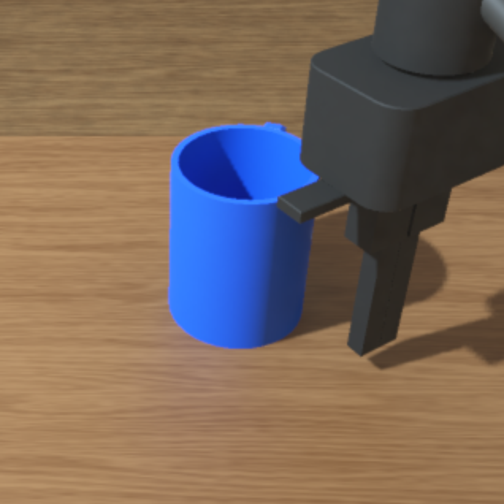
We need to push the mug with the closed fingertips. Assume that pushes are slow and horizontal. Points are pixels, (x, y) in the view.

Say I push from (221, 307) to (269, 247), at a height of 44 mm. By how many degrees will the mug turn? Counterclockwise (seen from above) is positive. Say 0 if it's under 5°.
35
